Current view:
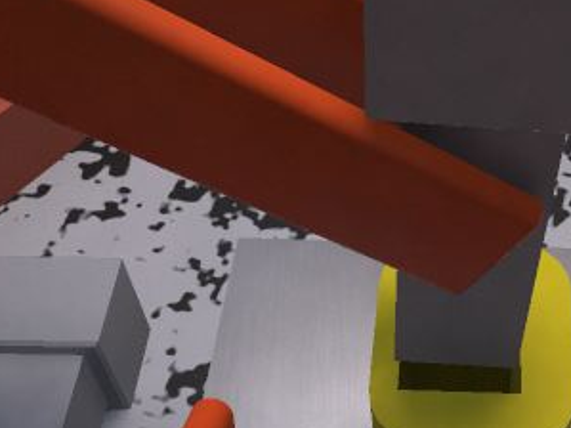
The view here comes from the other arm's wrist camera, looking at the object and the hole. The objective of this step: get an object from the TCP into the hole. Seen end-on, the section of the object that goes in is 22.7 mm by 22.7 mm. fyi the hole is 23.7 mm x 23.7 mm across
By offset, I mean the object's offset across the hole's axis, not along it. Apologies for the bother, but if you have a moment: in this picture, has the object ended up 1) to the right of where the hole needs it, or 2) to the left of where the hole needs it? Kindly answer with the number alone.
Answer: 2

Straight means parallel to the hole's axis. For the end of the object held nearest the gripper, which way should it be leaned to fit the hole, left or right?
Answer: left

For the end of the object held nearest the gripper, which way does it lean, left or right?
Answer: right

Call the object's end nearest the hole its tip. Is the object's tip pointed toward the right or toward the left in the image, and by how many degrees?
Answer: Toward the left, 3.1°
